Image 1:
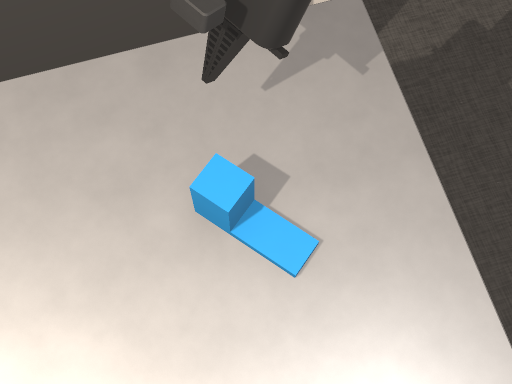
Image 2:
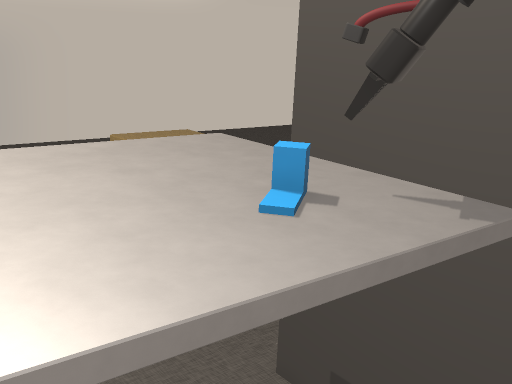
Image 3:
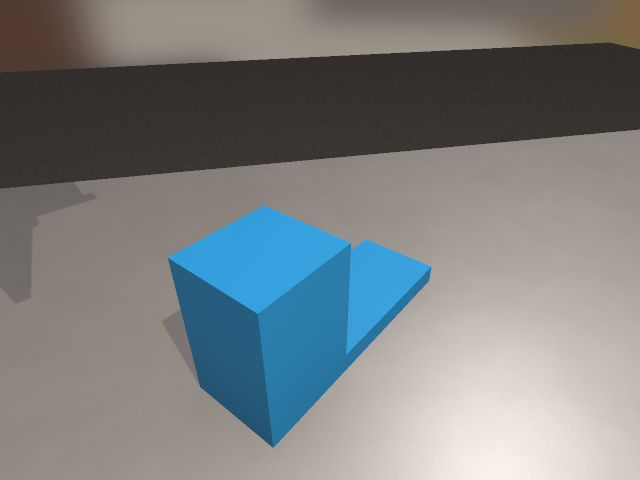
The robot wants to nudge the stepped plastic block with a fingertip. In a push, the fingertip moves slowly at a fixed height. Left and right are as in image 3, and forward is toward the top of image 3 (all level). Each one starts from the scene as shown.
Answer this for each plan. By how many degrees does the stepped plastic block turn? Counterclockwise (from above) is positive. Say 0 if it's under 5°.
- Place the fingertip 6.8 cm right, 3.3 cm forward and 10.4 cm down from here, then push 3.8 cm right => -19
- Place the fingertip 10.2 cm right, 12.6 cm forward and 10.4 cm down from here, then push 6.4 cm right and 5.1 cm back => -22
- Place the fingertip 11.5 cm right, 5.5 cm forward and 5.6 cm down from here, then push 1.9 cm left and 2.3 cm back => 13
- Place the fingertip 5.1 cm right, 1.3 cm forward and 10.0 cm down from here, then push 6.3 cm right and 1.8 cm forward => -12
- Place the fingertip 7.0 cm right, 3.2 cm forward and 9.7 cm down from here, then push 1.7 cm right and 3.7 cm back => 24
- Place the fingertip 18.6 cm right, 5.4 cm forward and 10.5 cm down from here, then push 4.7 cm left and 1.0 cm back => 27
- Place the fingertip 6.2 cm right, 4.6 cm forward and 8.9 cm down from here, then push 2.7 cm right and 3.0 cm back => 11
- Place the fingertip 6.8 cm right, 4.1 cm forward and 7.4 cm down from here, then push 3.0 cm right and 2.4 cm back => 9
